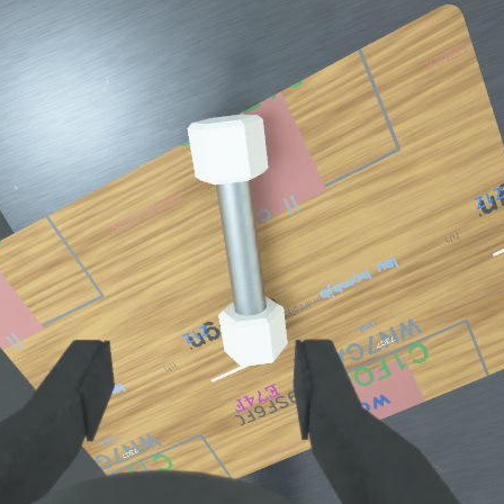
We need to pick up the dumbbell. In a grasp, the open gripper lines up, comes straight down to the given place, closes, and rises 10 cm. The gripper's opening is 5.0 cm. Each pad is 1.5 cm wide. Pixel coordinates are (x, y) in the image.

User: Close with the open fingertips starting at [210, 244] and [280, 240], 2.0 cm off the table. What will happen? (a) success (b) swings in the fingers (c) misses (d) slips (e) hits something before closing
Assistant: a
